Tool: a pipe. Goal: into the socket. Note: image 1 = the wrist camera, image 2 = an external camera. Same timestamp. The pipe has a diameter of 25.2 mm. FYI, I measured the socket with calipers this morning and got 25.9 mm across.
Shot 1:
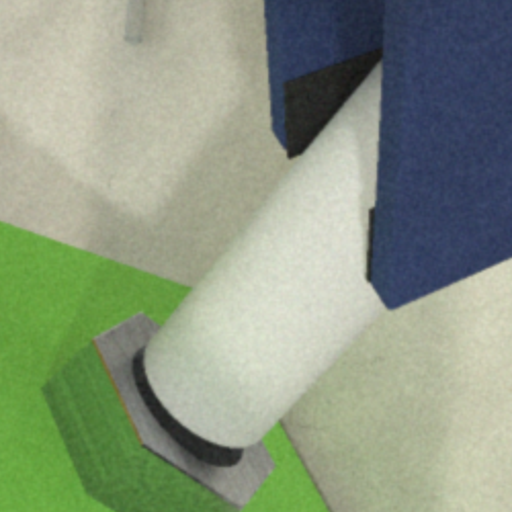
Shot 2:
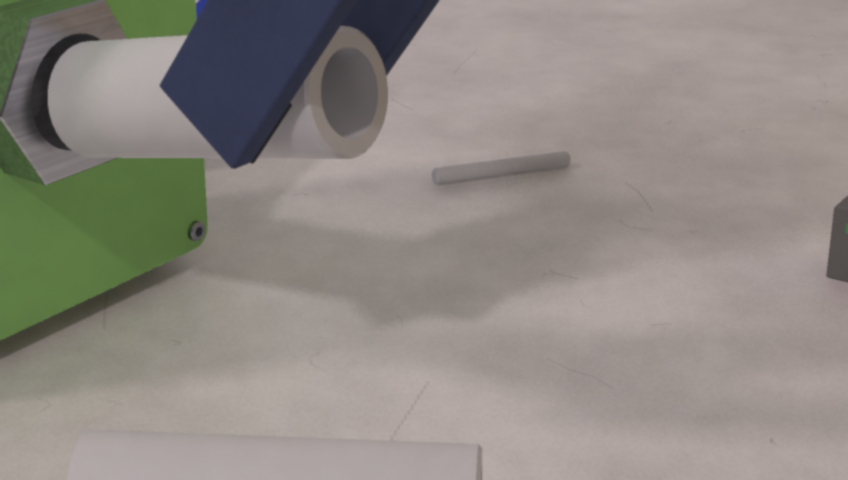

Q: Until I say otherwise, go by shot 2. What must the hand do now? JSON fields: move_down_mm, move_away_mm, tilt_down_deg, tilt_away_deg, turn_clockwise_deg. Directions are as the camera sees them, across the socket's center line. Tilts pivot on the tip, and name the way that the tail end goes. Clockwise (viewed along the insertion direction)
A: {"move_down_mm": -0.7, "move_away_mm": -1.3, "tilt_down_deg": 11, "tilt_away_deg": 5, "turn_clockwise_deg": 0}
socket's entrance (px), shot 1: [189, 405]
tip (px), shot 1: [207, 387]
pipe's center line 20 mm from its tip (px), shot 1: [275, 311]
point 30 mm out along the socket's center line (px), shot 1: [315, 294]
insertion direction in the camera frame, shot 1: [-0.71, 0.62, 0.32]
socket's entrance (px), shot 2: [76, 92]
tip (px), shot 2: [93, 99]
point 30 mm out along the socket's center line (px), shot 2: [178, 117]
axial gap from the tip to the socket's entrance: 4 mm
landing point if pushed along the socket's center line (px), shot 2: [80, 96]
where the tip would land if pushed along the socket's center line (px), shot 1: [191, 402]
